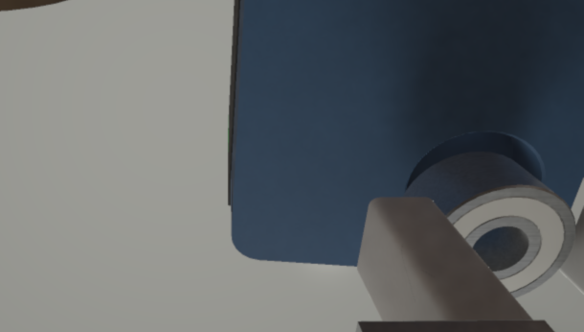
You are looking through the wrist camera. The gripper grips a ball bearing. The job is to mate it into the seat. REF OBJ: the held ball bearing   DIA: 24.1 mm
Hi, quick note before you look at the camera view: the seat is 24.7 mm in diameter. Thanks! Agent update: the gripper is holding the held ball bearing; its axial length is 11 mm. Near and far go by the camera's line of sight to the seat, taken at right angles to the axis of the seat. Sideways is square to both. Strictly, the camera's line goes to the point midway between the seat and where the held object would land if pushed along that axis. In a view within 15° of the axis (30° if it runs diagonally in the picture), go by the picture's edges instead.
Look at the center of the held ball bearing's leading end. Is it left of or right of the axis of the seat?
Left
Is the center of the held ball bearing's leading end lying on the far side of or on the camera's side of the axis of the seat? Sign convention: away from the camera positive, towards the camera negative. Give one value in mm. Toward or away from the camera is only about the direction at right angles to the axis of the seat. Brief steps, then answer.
Leading end at x=463, y=209, seat at x=473, y=189
Gap along the axis ≈ 7.3 mm
Pushed straight in, it lands at x=447, y=187
Its miss has a component of 14.6 px towards the camera
Scale that way ≈ 4.34 px/mm
Offset = 14.6 / 4.34 = 3.4 mm
Final answer: -3.4
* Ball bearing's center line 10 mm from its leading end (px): x=496, y=246
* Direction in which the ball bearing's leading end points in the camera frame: [-0.01, -0.40, 0.92]
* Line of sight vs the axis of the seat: 40 deg
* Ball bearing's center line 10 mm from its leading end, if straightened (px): x=490, y=246
